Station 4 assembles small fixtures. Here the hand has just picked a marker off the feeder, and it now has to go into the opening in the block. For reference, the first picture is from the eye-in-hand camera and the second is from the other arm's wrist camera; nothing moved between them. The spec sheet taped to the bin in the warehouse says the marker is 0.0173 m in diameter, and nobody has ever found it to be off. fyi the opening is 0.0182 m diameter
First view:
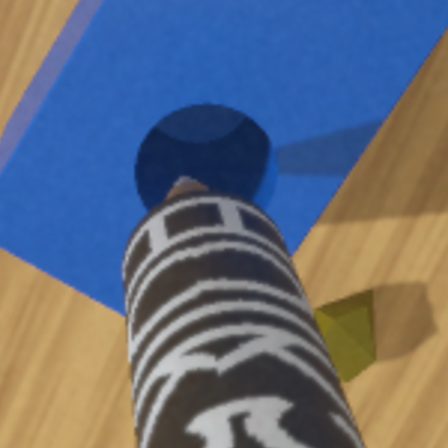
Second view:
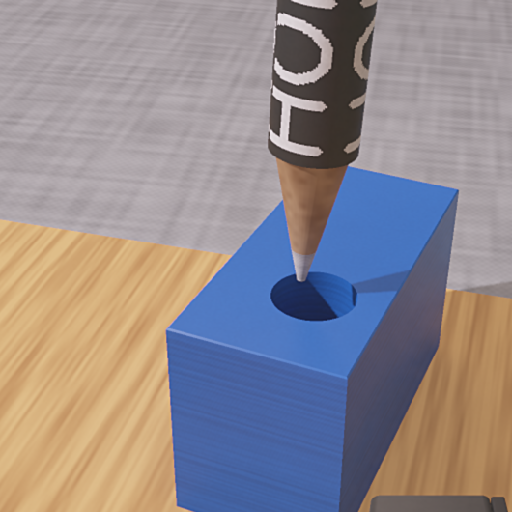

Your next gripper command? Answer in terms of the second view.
Tilt the marker's back end 3 degrees left, pivoting on its leading end. Move the marker 2.8 mm right. Then push it straight in.
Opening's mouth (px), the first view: [206, 173]
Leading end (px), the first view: [184, 182]
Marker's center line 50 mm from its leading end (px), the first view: [225, 353]
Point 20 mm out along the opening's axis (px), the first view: [212, 228]
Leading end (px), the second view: [301, 279]
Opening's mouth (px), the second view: [314, 295]
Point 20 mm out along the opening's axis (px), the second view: [317, 211]
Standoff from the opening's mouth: 4.2 mm
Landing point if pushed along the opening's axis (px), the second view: [300, 296]
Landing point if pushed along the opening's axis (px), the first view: [184, 172]
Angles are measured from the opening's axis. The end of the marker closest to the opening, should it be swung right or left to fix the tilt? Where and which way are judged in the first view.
It should be swung right.
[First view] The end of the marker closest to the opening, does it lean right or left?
It leans left.
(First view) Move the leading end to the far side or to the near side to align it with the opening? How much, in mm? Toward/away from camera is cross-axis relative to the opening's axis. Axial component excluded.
Far side, 0.3 mm
